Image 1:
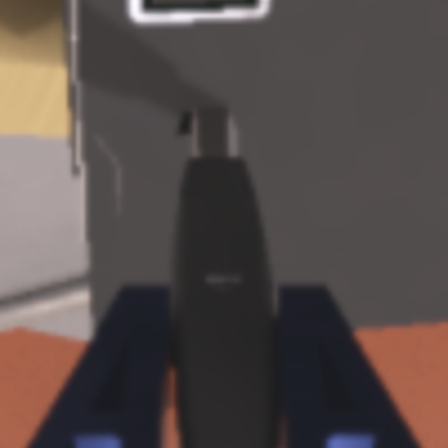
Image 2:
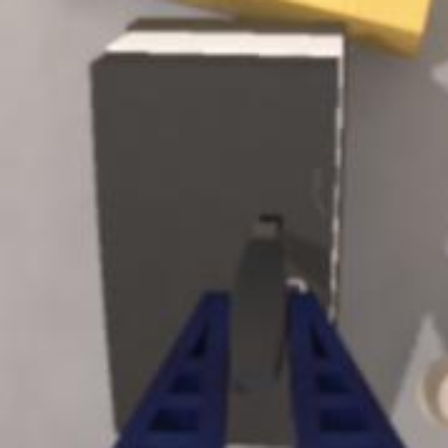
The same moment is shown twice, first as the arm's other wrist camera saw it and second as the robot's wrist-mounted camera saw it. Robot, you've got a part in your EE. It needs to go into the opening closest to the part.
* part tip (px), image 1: (212, 115)
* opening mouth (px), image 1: (200, 123)
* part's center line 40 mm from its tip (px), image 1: (225, 384)
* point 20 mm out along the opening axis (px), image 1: (217, 242)
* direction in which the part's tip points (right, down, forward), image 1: [-0.03, -0.43, 0.90]
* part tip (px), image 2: (265, 227)
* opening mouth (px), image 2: (271, 221)
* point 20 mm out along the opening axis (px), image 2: (262, 264)
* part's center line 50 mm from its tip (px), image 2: (255, 359)
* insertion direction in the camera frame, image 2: [0.10, -0.20, 0.97]
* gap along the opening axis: 0.3 mm
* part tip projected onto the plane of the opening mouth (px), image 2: (265, 226)
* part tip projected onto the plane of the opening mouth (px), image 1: (212, 114)

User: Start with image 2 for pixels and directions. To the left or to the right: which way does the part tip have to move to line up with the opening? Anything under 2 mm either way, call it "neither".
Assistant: neither

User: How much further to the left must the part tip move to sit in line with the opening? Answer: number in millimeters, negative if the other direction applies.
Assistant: -1.1

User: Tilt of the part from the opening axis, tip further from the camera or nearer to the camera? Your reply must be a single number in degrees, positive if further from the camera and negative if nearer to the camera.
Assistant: 1

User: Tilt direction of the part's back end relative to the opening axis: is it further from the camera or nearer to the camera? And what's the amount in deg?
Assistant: nearer, 1°

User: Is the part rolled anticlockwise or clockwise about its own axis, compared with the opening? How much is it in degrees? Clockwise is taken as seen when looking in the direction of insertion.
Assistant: Hard to tell from this view: probably between 20° clockwise and 9° anticlockwise. I'd look again from closer, or from another side.

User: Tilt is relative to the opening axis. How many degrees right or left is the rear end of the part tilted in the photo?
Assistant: 3° right.

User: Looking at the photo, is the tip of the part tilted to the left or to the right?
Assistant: To the left.
